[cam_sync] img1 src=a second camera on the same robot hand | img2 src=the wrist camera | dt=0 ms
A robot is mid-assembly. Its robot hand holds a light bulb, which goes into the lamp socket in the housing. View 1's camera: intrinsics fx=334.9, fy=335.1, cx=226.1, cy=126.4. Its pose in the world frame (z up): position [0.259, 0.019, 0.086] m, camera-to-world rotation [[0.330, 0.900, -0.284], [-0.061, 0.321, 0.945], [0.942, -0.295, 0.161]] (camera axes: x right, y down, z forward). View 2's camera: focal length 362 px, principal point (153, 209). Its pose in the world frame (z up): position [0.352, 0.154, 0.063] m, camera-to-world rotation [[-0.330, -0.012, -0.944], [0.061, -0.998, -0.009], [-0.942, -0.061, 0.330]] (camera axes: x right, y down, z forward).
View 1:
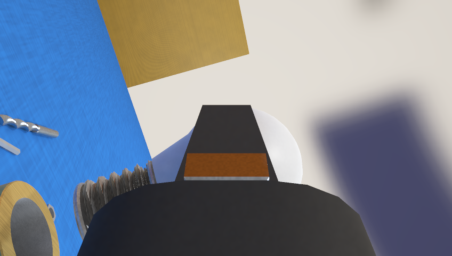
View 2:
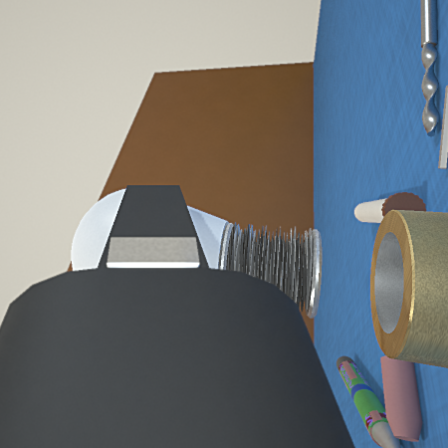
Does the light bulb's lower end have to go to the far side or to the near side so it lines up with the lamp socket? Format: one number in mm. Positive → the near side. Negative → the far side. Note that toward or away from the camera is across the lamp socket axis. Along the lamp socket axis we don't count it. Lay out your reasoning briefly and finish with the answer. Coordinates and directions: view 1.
View 1: leading end at (87, 219), lamp socket at (33, 237)
View 2: leading end at (316, 273), lamp socket at (387, 281)
Let g be the gap along the axis, d the offset away from view 1's camera, and s the offset downward in view 1
s ≈ 0.2 mm
In view 1 it looks 16.1 mm out along the axis: 0.92 g + 0.4 d = 16.1
In view 2 it looks -0.1 mm across the axis (down is positive): -1.0 d - 0.02 s = -0.1
Solving: g = 17.5 mm, d = 0.1 mm
So: 0.1

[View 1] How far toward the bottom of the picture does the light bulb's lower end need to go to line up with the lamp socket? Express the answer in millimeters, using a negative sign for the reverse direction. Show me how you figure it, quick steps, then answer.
Leading end at (87, 219), lamp socket at (33, 237)
Gap along the axis ≈ 17.4 mm
Pushed straight in, it lands at (34, 237)
Its miss has a component of 0.6 px toward the bottom of the picture
Scale that way ≈ 3.1 px/mm
Offset = 0.6 / 3.1 = 0.2 mm
So: -0.2

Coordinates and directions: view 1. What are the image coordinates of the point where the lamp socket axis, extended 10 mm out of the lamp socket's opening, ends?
(64, 226)

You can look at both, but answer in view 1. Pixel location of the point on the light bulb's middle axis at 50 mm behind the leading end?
(228, 172)

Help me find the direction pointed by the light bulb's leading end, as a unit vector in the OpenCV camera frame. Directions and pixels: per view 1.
[-0.94, 0.30, -0.16]

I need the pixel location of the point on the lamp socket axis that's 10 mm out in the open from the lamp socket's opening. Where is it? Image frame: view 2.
(345, 277)

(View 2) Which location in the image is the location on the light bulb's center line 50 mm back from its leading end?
(151, 255)

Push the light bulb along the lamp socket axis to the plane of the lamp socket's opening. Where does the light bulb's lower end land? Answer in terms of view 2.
(387, 281)
